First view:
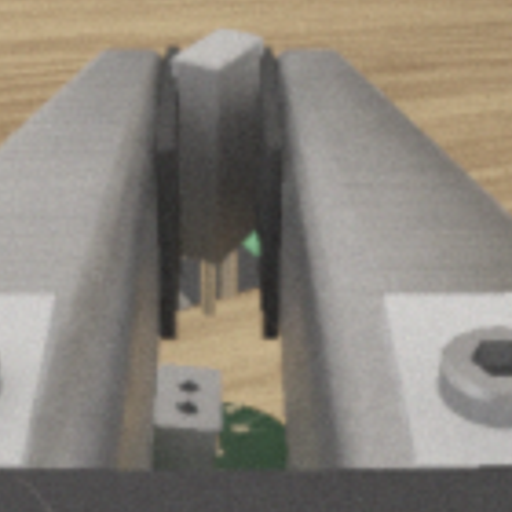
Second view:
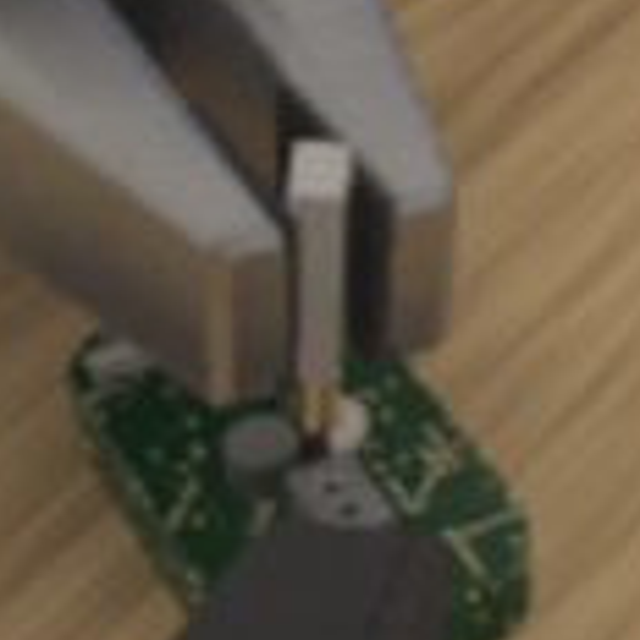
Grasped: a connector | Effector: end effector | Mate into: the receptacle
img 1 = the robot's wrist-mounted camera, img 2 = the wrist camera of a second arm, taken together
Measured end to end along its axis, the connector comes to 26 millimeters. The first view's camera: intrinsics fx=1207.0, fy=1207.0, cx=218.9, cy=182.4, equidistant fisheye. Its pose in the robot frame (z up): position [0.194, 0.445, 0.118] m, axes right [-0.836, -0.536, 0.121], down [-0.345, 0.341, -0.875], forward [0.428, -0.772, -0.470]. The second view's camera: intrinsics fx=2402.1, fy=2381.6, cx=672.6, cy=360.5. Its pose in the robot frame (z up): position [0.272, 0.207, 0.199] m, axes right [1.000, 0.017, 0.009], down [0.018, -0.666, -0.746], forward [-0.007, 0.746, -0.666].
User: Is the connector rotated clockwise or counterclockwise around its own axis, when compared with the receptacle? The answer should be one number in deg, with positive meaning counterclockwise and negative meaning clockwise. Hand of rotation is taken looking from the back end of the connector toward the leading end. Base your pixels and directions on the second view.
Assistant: -30
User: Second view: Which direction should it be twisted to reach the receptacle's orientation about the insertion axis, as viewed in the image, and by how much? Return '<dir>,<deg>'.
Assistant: counterclockwise,30
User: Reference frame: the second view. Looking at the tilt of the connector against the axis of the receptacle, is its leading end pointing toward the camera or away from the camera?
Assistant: Toward
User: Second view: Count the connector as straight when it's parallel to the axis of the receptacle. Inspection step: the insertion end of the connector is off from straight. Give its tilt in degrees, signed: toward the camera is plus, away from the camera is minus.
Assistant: 3°
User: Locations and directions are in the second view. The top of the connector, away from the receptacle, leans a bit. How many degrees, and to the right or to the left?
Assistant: 6° to the right
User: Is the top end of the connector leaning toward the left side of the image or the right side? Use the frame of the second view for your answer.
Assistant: Right side
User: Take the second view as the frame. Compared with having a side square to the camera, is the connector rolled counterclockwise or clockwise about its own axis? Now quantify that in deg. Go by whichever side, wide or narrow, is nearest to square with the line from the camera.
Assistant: Hard to tell from this view: somewhere between 17° clockwise and 17° counterclockwise. A closer look or another angle would help.
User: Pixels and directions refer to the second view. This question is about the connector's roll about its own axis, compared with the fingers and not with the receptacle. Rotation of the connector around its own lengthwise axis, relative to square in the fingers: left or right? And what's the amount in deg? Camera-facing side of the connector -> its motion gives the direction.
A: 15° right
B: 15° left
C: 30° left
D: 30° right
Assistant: C
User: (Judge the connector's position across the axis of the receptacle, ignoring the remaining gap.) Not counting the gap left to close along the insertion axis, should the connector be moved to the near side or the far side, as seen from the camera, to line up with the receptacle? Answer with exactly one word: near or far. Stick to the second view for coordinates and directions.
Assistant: far
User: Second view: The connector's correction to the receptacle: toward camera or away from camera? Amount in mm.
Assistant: Away from camera, 1 mm.
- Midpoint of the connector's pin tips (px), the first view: (218, 303)
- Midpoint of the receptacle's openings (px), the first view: (188, 396)
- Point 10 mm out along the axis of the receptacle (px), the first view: (200, 314)
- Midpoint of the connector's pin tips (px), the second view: (313, 414)
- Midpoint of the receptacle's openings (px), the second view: (339, 495)
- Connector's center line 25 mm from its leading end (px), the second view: (319, 180)
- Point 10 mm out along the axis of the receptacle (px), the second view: (330, 416)
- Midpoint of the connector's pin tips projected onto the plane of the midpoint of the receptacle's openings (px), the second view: (324, 504)
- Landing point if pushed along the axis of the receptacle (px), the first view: (205, 395)
